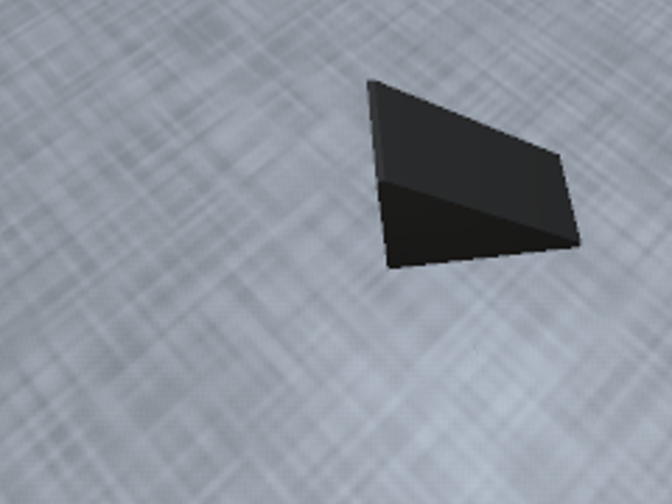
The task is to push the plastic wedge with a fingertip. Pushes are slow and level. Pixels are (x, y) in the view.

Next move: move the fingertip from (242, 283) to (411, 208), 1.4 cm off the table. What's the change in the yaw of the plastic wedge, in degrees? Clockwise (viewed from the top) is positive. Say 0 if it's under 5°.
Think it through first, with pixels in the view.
In the view, it goes mostly right.
The center of mass is at (449, 186). Projected to the push's height, it's at (449, 192).
The push's line passes through the center of mass.
Pushing right, through the center of mass, slides it with almost no turn.
Answer: 0
